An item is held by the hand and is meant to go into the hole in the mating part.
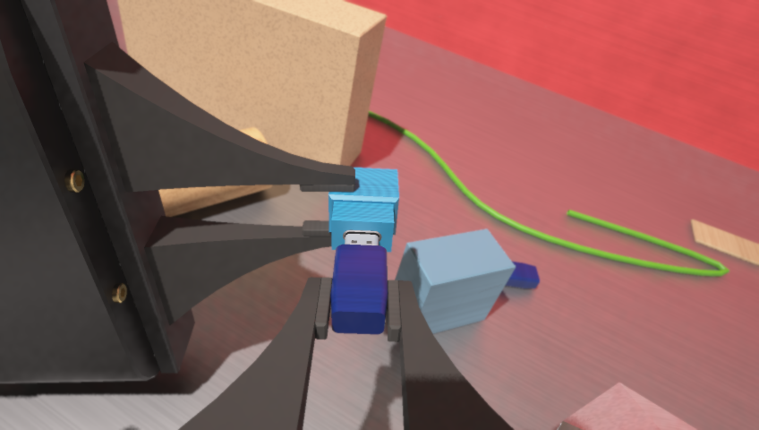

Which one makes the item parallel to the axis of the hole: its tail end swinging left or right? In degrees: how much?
0°
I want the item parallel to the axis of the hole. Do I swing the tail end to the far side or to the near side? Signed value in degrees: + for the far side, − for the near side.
0
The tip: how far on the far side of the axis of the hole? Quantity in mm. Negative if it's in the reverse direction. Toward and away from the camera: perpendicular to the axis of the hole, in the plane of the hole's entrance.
0
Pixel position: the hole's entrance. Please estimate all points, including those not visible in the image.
(362, 236)
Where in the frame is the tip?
(361, 237)
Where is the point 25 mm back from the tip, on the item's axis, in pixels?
(358, 314)
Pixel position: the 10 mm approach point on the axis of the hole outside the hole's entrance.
(361, 263)
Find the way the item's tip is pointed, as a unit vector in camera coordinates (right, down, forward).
[0.00, -0.59, 0.80]
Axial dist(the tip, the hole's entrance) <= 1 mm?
yes
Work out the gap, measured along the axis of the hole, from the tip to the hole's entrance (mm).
0 mm
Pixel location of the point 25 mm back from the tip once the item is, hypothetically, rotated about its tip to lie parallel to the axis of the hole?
(358, 314)
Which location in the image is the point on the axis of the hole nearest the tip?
(362, 237)
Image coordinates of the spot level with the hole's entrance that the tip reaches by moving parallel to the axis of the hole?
(361, 237)
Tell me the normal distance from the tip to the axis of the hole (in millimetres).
0 mm
